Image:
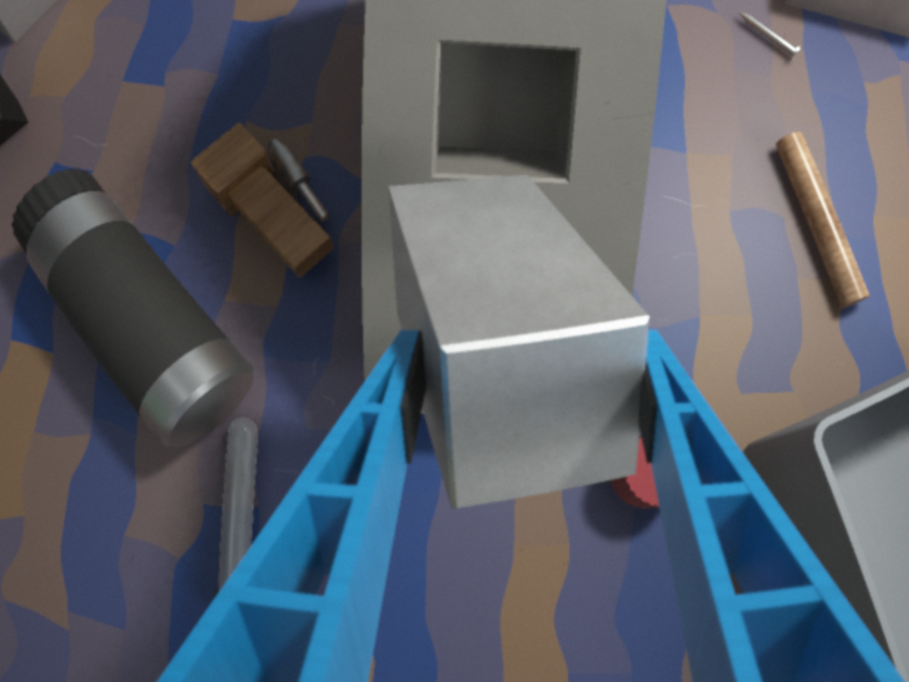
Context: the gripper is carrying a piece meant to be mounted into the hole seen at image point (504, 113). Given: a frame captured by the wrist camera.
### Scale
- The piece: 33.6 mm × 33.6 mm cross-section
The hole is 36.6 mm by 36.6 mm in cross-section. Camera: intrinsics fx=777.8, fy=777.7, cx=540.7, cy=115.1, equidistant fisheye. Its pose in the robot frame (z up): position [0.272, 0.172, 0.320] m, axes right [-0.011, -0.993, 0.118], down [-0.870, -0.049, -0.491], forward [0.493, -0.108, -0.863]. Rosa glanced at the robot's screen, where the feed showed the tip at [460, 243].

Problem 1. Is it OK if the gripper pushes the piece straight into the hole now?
No. Swing the piece's rear end 11 degrees left, pivoting on its tip. Roll it 4 degrees clockwise, as seen from its rear end. Move the piece 14 mm right and 25 mm closer to the camera. Then push it straight in.
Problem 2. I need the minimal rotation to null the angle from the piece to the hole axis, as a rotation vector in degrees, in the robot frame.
[-8, 0, -8]
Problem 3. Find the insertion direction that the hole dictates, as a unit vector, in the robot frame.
[0.69, 0.00, -0.72]
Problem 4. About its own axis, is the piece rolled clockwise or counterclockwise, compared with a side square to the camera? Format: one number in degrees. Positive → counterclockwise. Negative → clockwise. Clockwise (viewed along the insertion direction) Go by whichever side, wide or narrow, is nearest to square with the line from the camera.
-22
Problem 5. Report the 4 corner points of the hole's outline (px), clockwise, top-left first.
[440, 43], [576, 51], [565, 179], [435, 174]
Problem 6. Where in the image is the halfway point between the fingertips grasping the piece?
[528, 359]
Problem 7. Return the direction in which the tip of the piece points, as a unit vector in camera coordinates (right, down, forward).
[-0.28, -0.24, 0.93]
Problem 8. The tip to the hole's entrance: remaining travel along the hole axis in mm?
Hard to tell when looking along the axis: probably 22 to 44 mm. A side view would help.
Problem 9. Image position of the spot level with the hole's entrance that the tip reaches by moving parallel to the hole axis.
[460, 201]
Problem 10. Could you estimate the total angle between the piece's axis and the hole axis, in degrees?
11
